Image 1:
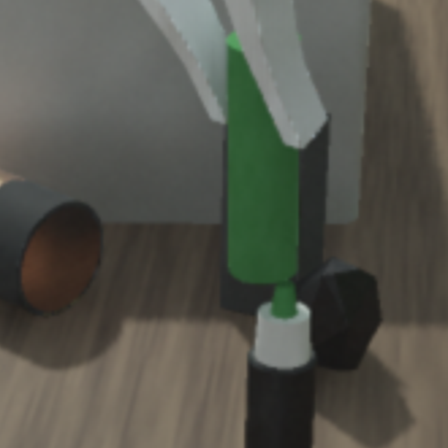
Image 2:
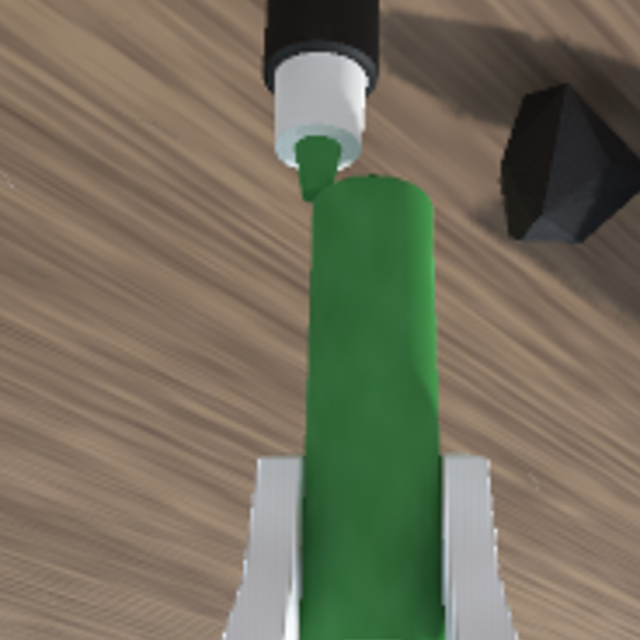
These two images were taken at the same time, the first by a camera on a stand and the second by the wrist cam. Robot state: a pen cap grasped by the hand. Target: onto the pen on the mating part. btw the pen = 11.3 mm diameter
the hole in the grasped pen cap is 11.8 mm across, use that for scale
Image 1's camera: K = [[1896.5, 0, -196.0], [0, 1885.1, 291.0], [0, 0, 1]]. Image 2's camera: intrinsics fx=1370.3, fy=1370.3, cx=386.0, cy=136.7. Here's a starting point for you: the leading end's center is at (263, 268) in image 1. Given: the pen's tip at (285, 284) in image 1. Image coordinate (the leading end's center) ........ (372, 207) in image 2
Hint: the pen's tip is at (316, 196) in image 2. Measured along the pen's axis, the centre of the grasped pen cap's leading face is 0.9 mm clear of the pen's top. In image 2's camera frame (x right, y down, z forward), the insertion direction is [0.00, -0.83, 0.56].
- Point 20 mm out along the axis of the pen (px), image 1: (289, 195)
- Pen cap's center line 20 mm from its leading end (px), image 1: (263, 182)
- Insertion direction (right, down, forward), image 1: [0.08, 0.88, 0.47]
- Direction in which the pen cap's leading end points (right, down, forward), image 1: [0.11, 0.87, 0.48]
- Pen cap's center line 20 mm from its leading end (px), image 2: (372, 363)
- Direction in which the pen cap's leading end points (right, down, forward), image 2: [-0.01, -0.80, 0.60]
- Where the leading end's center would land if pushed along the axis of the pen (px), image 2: (372, 200)
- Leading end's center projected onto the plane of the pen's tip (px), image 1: (262, 272)
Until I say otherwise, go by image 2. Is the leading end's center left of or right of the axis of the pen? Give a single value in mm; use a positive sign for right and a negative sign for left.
6.5
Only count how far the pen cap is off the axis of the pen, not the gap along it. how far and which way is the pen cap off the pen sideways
6.5 mm right
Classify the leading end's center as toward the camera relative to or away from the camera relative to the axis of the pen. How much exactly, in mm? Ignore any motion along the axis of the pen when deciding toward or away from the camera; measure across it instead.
0.6 mm away
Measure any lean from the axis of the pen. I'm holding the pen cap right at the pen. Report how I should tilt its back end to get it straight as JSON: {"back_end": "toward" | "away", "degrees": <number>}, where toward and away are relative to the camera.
{"back_end": "away", "degrees": 2}
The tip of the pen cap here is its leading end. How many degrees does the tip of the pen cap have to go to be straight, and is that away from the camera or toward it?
2°, toward the camera
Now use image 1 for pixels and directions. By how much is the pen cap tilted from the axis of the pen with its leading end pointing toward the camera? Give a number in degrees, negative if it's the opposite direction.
-2
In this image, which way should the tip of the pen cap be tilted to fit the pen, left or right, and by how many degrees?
Left, 2 degrees
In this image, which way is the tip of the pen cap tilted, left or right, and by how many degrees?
Right, 2 degrees
